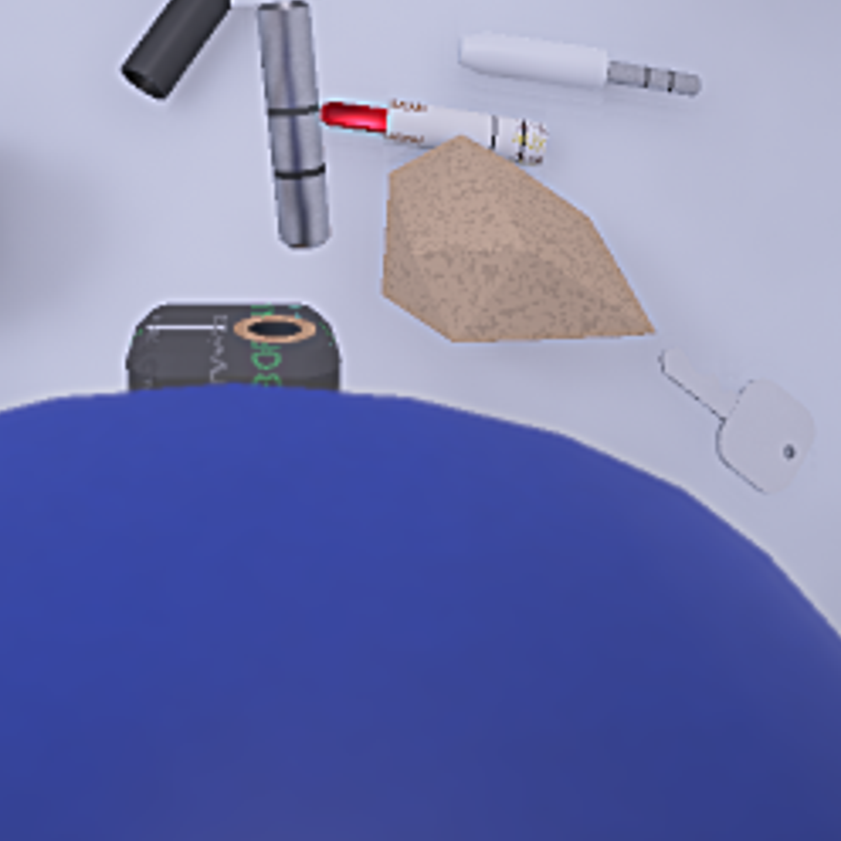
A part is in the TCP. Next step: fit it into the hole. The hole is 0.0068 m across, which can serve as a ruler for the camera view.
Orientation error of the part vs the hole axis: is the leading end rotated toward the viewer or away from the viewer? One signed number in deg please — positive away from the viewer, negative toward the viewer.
3.1
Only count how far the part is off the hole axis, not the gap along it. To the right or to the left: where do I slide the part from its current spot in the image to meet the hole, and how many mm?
To the left, 3.6 mm
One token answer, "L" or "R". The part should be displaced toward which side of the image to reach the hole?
L
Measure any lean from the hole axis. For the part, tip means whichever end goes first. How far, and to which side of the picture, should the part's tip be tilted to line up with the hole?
6.0° to the left
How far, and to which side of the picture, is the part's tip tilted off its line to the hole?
6.0° to the right
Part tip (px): (305, 244)
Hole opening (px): (274, 328)
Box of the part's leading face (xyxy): [287, 239, 323, 249]
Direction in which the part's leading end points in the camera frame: [0.11, 0.94, 0.33]
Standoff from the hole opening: 10.4 mm
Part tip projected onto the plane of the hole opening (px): (303, 324)
